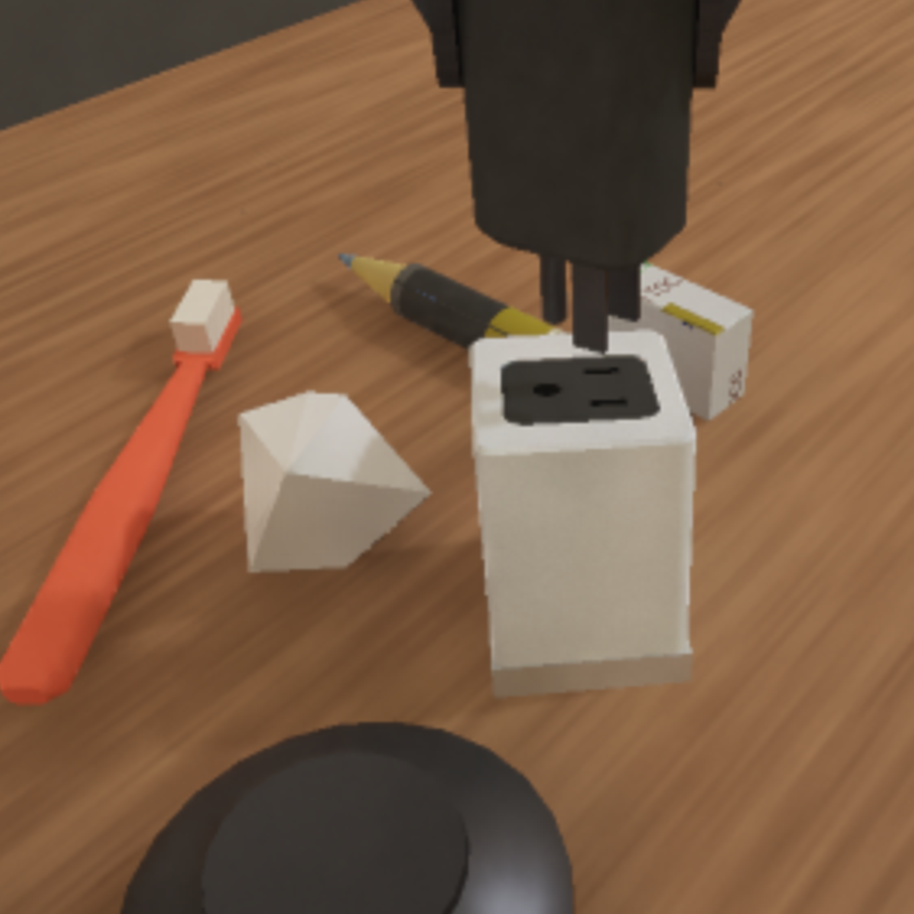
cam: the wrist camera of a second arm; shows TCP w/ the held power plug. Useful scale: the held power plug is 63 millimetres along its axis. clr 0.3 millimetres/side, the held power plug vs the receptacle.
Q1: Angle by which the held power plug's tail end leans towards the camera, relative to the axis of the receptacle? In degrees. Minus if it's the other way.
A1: 5
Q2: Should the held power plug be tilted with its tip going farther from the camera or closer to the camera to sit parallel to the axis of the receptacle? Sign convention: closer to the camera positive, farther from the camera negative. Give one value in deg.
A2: 5
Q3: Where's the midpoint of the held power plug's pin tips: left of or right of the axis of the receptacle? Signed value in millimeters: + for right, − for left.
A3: 1
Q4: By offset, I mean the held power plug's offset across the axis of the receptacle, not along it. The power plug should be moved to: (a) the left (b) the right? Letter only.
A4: a
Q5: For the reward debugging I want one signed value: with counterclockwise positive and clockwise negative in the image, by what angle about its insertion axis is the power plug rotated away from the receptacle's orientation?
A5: -34°
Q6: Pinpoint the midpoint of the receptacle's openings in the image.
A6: [577, 388]
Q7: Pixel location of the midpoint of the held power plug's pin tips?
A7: [582, 327]
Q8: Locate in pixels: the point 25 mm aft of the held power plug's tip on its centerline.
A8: [580, 194]
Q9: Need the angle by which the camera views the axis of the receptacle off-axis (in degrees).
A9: 62
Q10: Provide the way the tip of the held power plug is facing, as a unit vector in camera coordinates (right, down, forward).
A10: [-0.02, 0.74, 0.67]
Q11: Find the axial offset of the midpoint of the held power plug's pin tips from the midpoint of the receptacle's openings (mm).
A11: 12
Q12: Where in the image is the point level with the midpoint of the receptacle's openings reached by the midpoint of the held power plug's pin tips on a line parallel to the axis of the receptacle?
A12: [584, 385]
